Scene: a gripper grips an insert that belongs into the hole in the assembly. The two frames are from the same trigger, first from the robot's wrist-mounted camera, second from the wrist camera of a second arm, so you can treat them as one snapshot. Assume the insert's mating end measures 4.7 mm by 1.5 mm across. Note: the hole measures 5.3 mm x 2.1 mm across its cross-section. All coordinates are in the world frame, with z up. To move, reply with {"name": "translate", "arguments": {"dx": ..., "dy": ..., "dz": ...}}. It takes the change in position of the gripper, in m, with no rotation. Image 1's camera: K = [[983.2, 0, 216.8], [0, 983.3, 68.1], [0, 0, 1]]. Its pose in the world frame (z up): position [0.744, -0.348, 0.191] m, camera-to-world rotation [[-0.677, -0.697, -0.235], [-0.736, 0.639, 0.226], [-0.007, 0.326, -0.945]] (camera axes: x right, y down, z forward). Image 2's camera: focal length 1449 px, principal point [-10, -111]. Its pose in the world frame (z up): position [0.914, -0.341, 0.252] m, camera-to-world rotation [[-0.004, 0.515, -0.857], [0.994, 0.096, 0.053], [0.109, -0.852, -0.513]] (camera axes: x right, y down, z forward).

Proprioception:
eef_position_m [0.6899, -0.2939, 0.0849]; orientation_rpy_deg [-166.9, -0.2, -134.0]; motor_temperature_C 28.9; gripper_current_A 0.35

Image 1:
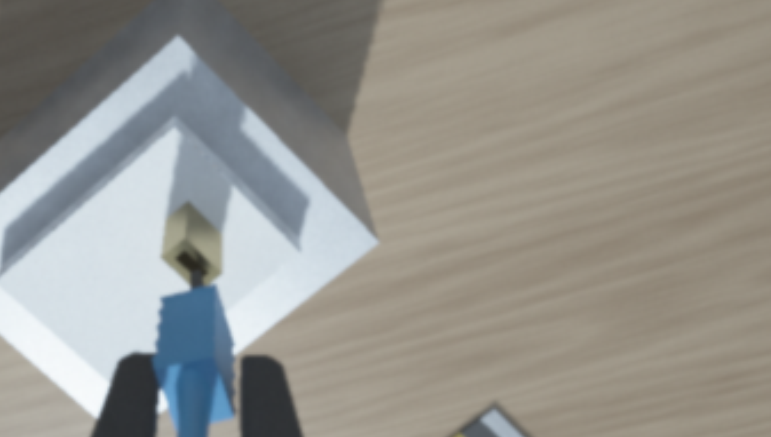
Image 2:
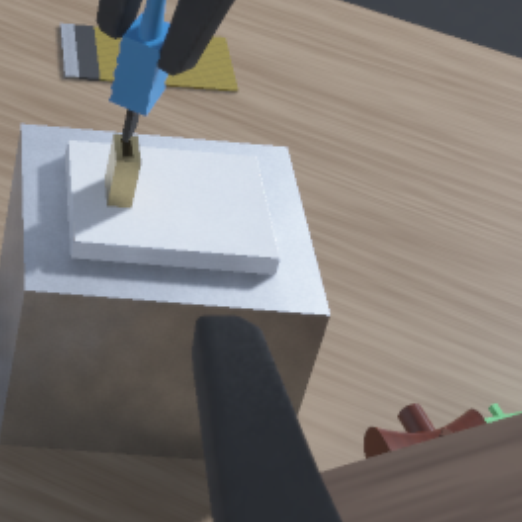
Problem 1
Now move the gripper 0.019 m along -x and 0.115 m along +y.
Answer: {"name": "translate", "arguments": {"dx": -0.0190, "dy": 0.1150, "dz": 0.0000}}
